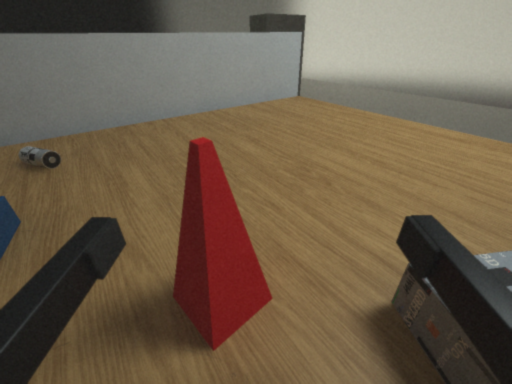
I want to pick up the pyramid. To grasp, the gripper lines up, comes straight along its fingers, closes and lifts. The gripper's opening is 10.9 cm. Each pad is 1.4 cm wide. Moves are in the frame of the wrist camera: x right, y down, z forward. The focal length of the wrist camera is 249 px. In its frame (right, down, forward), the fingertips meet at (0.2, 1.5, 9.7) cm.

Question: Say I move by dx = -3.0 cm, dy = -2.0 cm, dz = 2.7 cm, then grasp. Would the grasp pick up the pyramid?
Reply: No.
